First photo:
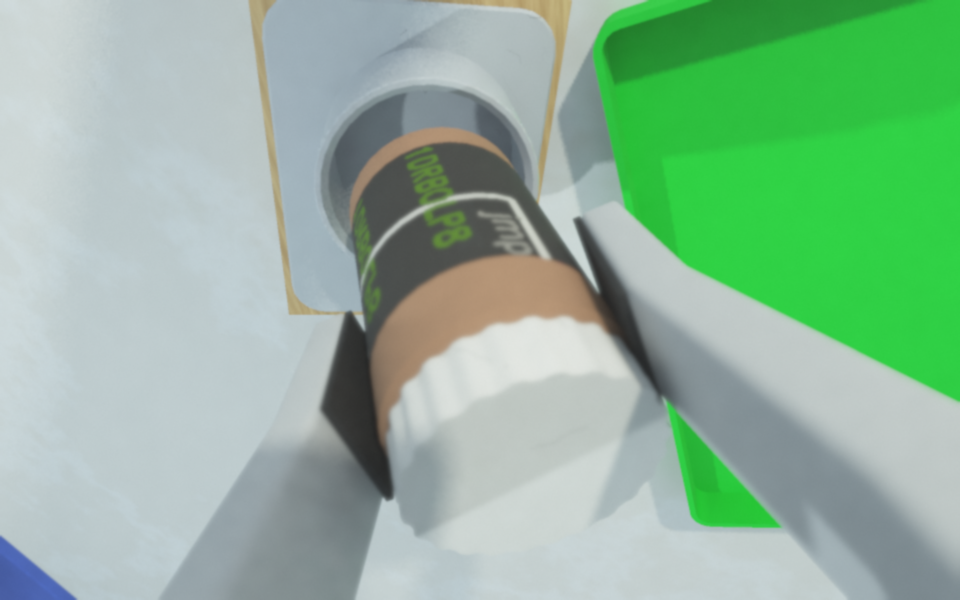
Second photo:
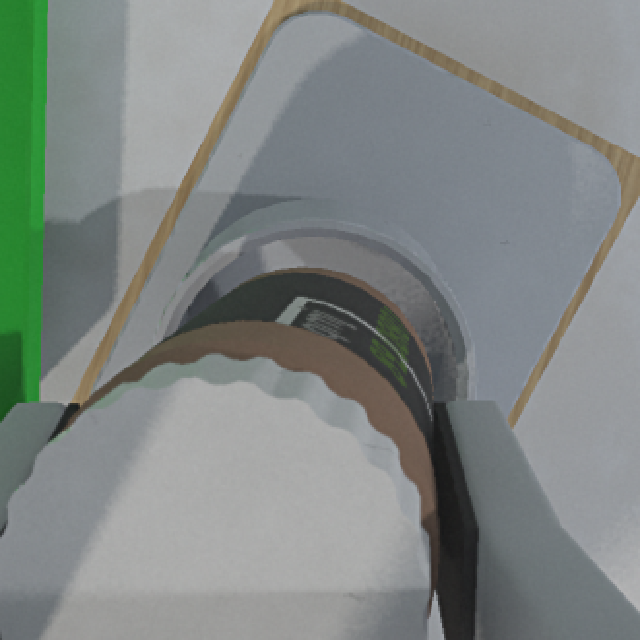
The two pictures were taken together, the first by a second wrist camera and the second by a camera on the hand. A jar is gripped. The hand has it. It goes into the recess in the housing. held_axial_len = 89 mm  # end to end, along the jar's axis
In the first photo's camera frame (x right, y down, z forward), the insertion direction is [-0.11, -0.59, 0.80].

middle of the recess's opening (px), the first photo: (428, 193)
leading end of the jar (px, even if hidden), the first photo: (435, 207)
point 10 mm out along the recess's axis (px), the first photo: (430, 209)
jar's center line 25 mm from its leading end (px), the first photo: (454, 256)
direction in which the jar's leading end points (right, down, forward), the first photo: [-0.23, -0.60, 0.77]
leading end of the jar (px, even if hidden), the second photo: (306, 391)
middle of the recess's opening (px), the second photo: (313, 382)
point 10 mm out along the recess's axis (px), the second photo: (313, 398)
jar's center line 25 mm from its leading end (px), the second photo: (289, 427)
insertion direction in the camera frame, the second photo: [-0.03, -0.10, 0.99]
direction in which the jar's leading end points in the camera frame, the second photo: [0.07, -0.02, 1.00]
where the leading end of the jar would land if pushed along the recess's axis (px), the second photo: (307, 378)
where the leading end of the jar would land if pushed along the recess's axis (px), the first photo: (434, 194)
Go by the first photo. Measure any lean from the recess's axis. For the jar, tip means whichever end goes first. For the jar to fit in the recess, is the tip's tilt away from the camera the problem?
No
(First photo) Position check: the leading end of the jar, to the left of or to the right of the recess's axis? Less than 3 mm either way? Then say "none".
none
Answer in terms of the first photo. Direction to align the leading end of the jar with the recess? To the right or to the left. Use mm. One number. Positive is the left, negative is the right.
1
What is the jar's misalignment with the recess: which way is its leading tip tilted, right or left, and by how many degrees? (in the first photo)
Left, 7 degrees
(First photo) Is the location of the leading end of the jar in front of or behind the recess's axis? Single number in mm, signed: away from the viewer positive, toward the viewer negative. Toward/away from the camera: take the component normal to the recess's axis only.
0
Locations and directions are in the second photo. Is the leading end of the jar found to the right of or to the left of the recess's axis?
left
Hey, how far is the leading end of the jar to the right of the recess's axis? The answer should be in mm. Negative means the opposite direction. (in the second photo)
-1
